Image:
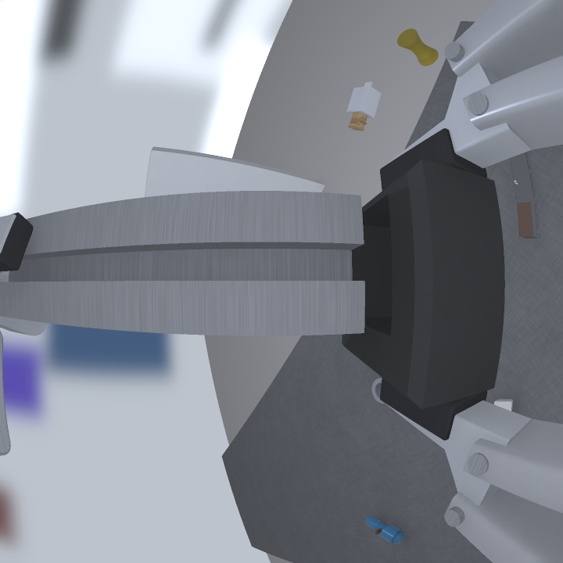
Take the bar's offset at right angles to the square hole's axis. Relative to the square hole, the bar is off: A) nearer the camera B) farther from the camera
B
